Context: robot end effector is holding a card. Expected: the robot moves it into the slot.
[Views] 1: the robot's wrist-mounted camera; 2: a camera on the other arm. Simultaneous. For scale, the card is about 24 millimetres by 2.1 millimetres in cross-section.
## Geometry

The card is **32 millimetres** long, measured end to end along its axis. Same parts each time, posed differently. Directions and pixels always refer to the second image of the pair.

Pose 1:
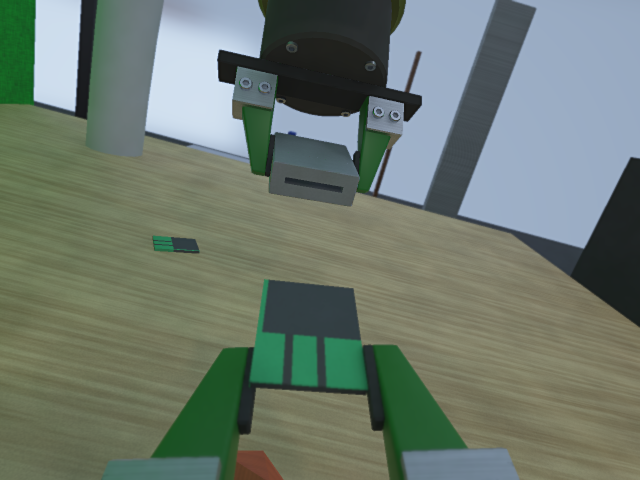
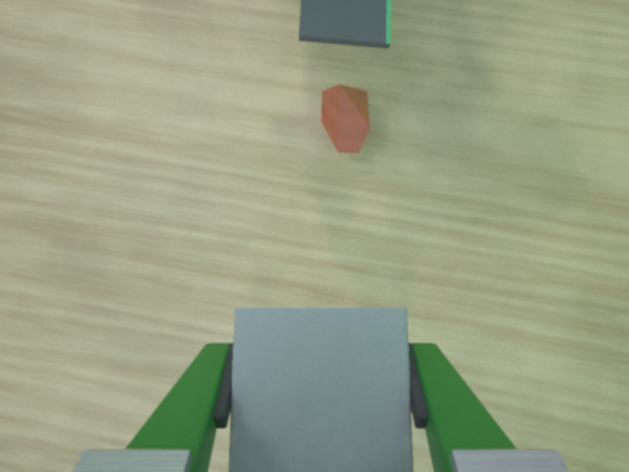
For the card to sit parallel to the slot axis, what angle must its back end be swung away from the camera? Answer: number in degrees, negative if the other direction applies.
-3
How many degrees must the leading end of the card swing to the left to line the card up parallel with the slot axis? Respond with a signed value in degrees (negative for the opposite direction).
-3
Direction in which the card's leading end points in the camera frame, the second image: [-0.05, 0.97, -0.23]

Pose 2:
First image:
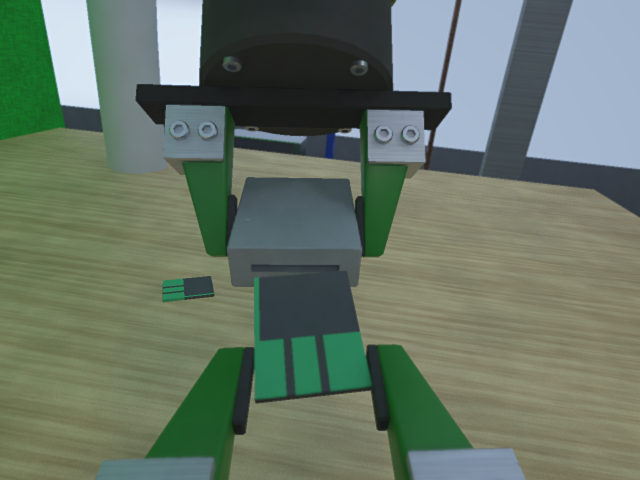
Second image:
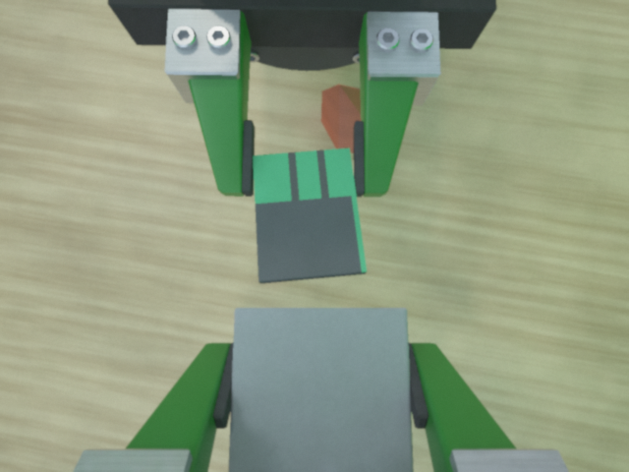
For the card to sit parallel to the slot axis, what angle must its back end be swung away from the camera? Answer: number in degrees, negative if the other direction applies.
-9
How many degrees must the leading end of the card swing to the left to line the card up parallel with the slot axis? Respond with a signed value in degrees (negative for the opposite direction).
5
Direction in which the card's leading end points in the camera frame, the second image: [0.10, 0.94, -0.33]

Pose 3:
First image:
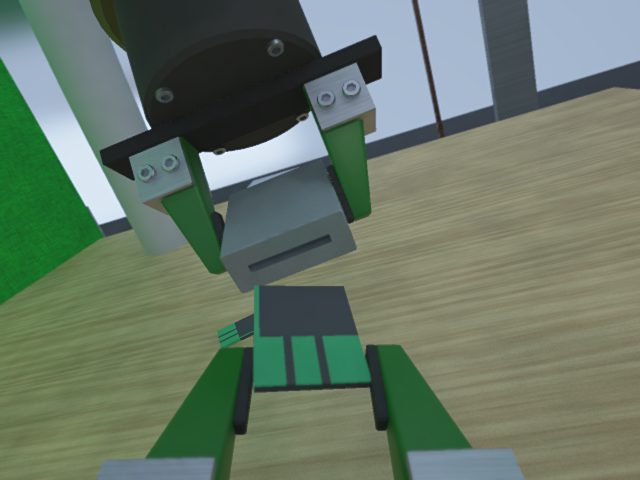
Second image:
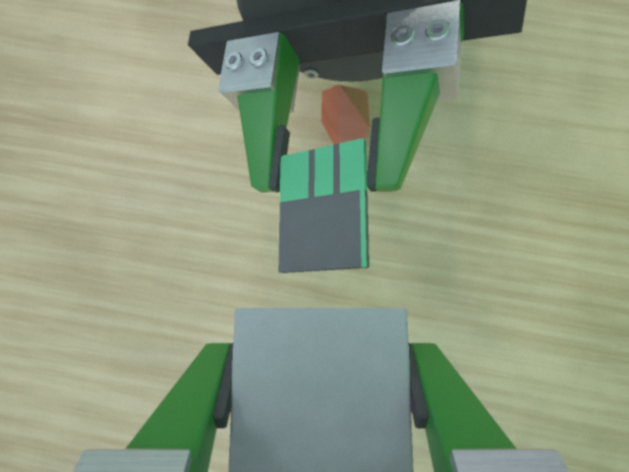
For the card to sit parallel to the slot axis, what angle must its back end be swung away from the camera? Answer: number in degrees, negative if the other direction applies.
-1
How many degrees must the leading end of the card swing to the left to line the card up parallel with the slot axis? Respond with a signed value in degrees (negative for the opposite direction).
0
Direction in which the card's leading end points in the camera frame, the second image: [0.00, 0.98, -0.20]

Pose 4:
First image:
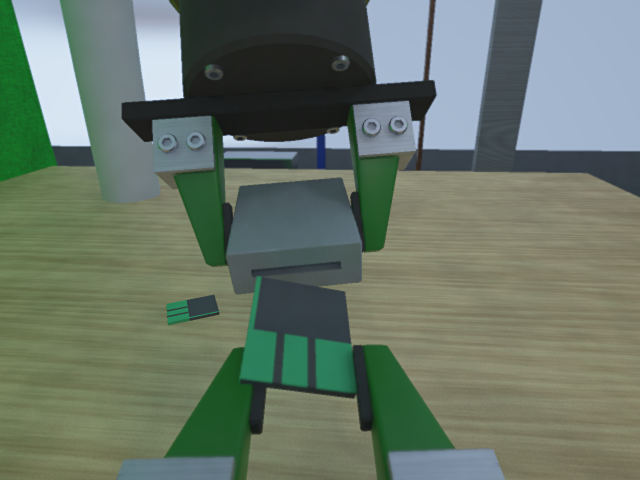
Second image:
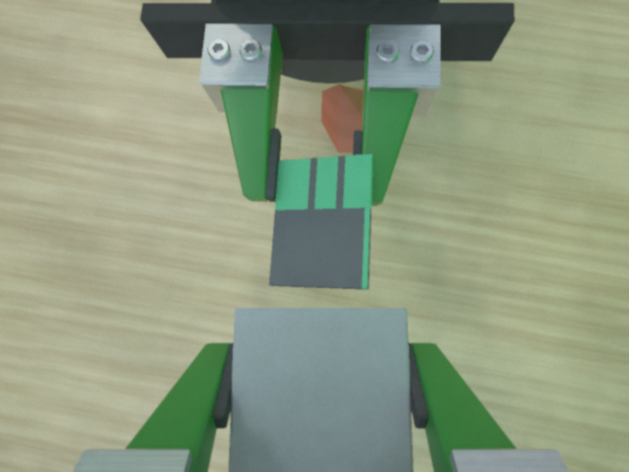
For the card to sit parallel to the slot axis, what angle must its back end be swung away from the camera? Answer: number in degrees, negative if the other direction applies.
0
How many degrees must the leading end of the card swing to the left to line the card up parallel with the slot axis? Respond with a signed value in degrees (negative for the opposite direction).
-3
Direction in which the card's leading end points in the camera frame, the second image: [-0.06, 0.98, -0.18]

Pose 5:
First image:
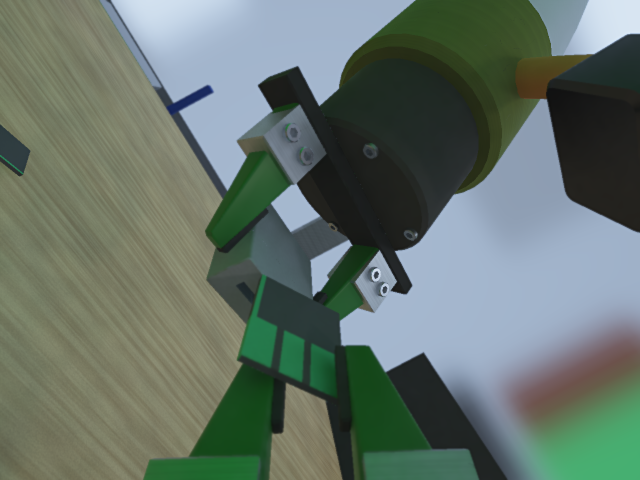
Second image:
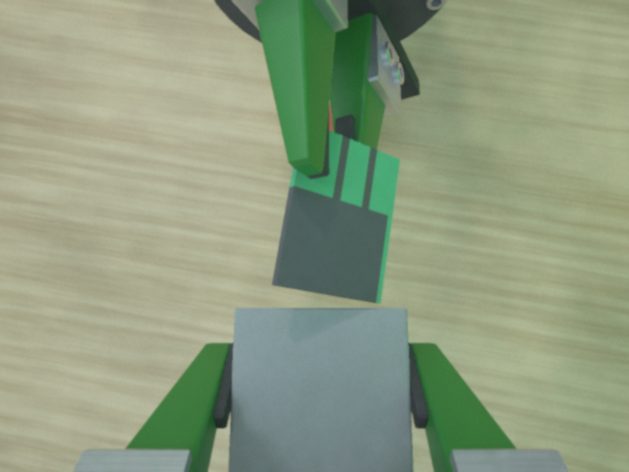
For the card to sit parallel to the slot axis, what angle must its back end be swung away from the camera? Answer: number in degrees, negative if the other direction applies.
2
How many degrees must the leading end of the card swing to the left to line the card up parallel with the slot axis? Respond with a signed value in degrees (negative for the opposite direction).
-9
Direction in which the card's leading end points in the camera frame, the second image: [-0.16, 0.98, -0.15]

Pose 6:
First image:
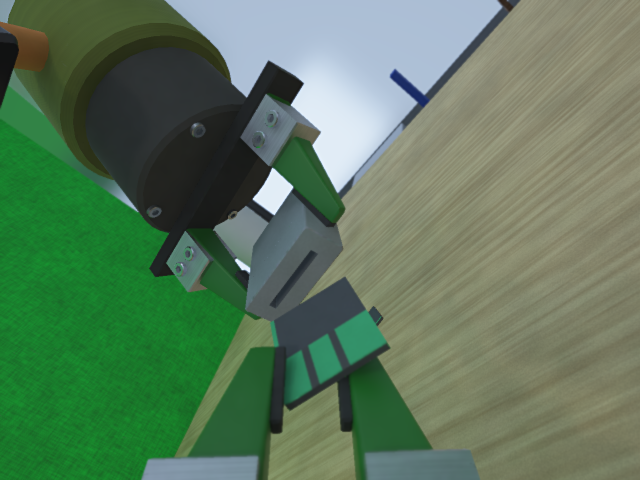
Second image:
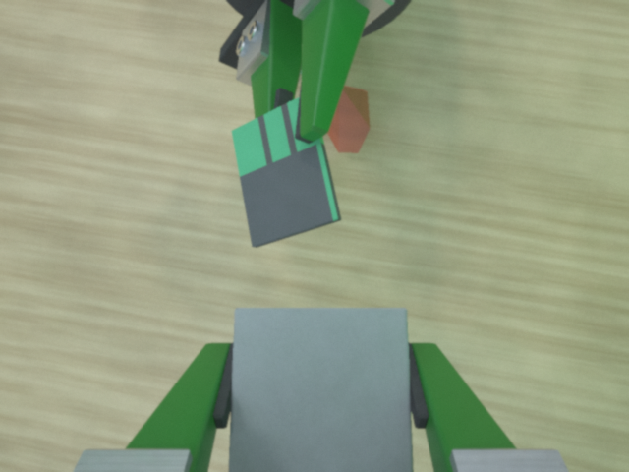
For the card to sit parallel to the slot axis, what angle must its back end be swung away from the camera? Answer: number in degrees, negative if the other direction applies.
-1
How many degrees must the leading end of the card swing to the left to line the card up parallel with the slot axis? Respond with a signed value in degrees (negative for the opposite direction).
12
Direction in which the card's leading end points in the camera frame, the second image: [0.20, 0.96, -0.19]
